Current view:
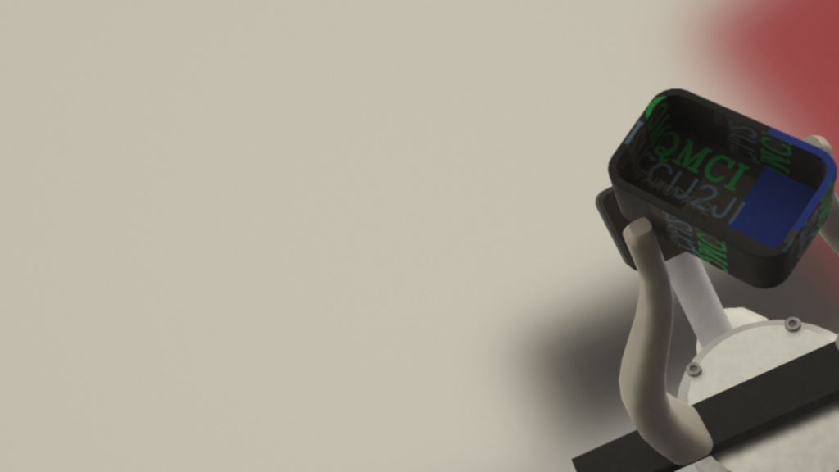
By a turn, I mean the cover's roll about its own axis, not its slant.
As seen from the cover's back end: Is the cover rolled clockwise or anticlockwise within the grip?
clockwise
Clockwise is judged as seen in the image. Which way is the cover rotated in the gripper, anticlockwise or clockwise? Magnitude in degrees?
31.1° anticlockwise
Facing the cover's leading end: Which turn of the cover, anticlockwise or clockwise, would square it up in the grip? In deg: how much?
31.1° clockwise
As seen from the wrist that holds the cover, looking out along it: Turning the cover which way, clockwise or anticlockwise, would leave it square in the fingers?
anticlockwise
